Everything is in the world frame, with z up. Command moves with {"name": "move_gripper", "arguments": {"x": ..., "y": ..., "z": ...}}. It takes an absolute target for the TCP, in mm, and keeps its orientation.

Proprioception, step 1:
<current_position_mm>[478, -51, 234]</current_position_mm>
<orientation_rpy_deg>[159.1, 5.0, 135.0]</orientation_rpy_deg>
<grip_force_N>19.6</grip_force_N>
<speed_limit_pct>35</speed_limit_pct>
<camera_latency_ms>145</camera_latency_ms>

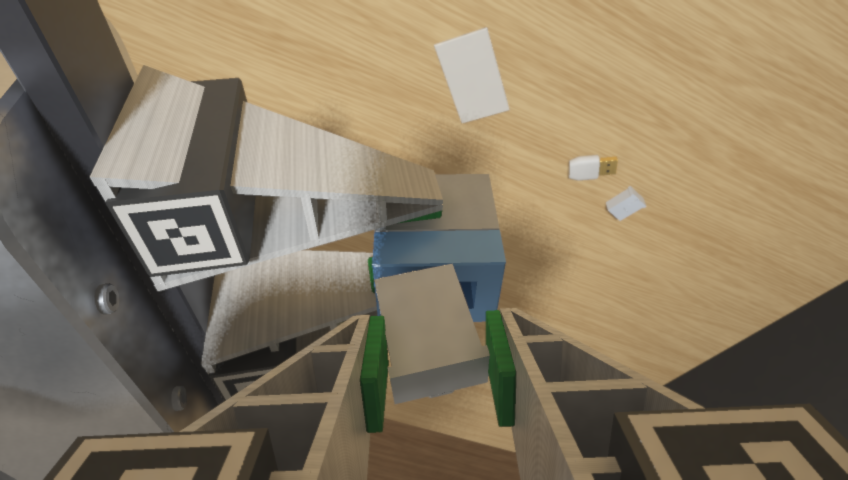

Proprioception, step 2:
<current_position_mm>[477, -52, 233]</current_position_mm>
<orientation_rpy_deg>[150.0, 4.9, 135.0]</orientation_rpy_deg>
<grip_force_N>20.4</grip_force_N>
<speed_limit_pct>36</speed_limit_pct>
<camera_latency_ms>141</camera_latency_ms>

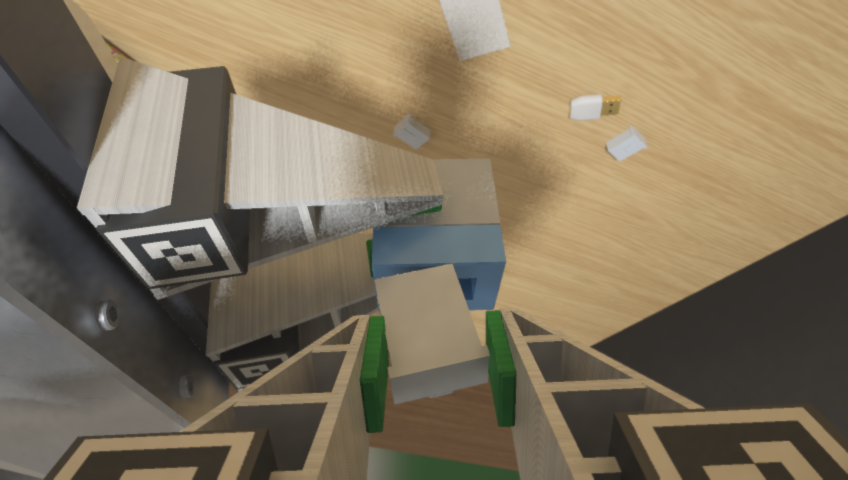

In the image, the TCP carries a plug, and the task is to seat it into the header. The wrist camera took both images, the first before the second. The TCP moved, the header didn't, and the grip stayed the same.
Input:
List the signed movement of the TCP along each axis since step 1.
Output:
[-1, -1, -1]
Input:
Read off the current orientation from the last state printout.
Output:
[150.0, 4.9, 135.0]
